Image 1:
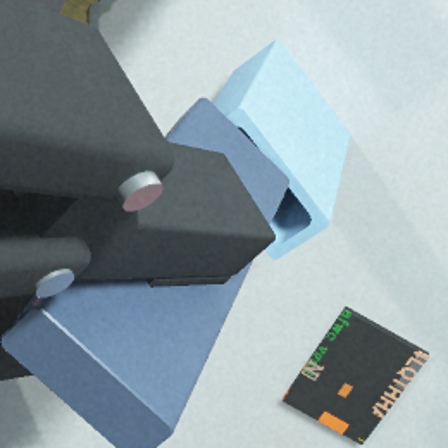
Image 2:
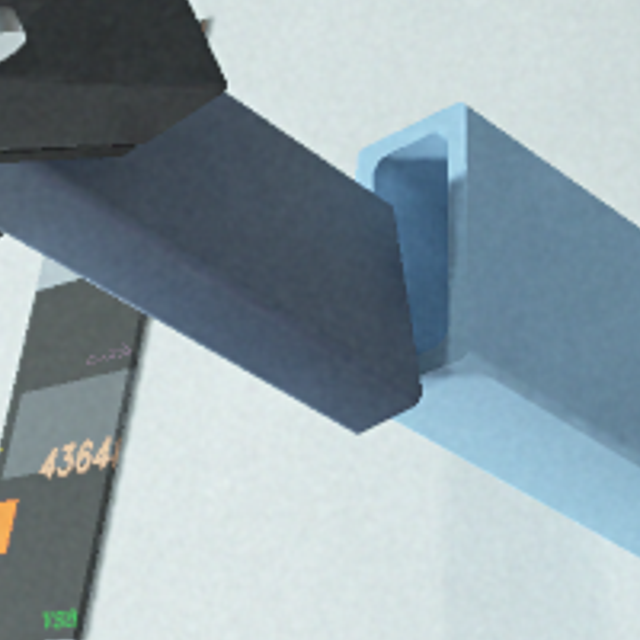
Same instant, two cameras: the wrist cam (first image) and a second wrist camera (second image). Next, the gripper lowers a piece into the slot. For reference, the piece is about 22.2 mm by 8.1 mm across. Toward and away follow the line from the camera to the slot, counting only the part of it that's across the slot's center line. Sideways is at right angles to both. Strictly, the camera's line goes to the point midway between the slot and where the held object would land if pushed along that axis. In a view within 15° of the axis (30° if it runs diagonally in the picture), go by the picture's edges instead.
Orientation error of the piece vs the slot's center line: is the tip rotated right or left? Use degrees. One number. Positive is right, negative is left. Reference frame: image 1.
2
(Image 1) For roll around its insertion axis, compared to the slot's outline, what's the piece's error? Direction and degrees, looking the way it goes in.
Counterclockwise 9°
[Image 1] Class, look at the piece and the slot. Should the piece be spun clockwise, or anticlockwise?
clockwise
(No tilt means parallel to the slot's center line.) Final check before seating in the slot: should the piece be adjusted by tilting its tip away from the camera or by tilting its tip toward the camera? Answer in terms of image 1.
It should be adjusted by tilting its tip 2° away from the camera.
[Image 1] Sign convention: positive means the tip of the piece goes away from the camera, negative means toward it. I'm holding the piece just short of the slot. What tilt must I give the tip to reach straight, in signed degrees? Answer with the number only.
2
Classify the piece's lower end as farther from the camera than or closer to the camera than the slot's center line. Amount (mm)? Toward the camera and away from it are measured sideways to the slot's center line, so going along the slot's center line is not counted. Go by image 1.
closer, 5.3 mm
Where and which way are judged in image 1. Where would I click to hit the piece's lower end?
(233, 152)
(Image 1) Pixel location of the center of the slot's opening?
(257, 186)
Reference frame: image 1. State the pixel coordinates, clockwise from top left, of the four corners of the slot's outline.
(199, 150), (238, 122), (315, 221), (276, 247)
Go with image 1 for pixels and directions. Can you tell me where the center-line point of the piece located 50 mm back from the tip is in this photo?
(155, 277)
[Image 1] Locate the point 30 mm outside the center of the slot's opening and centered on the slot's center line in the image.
(229, 254)
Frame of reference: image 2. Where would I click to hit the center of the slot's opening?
(409, 247)
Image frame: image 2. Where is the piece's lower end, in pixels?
(373, 316)
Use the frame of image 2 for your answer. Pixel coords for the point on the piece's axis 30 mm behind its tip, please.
(144, 172)
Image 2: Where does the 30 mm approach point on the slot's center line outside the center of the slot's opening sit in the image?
(179, 101)
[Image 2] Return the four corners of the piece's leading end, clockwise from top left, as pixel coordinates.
(326, 238), (393, 200), (426, 403), (352, 440)
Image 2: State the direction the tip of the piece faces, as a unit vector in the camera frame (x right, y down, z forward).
[0.70, 0.44, 0.57]
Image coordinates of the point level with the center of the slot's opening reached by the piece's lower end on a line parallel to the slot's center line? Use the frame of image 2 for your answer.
(396, 330)
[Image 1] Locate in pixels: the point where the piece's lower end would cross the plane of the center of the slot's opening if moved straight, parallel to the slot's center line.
(236, 146)
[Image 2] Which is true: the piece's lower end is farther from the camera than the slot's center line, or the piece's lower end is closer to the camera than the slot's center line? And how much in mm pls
closer, 4.6 mm
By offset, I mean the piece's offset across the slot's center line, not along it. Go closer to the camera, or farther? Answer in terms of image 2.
Farther.
